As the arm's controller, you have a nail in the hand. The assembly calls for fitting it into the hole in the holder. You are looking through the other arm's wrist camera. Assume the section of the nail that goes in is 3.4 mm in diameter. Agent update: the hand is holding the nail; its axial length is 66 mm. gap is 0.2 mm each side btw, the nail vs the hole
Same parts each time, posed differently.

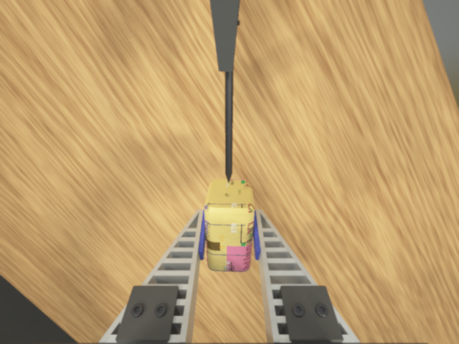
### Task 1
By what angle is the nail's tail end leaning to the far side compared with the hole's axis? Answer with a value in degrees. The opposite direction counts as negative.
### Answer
0
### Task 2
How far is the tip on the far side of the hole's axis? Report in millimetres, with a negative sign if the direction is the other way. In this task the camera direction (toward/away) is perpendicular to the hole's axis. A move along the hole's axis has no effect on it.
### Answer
0.0
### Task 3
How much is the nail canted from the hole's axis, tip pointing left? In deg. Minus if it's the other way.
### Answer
0
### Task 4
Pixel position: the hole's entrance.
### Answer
(228, 194)
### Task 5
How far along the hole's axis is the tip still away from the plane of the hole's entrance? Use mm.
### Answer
6.8 mm

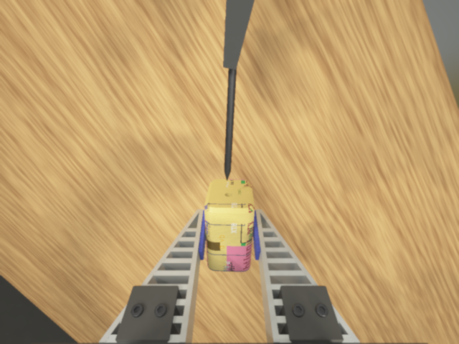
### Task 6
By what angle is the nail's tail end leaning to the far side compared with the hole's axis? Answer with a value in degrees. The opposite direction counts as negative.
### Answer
3
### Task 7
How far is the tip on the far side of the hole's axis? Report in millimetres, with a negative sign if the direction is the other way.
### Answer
0.6
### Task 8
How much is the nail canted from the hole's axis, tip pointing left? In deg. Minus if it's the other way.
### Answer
2
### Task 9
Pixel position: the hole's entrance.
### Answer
(228, 194)
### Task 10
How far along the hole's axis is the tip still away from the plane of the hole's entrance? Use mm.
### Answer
7.9 mm

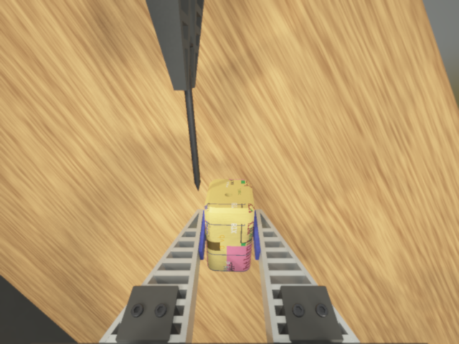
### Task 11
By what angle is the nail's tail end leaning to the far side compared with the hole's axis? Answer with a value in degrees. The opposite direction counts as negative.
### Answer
0
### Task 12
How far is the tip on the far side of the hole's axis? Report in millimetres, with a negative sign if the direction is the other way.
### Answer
4.6
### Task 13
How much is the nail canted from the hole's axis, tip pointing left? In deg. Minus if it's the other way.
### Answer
-2
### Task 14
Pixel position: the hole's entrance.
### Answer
(228, 194)
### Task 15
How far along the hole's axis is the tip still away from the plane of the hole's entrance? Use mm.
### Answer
0.2 mm

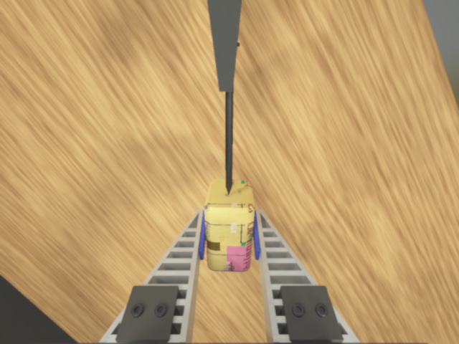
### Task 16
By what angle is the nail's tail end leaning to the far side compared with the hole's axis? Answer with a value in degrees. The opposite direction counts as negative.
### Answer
0
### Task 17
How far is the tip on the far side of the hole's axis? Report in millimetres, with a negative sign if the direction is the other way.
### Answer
-0.1
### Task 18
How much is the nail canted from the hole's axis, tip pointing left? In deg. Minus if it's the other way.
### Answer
0
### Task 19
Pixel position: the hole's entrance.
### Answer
(228, 194)
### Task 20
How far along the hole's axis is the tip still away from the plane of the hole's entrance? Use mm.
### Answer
0.2 mm
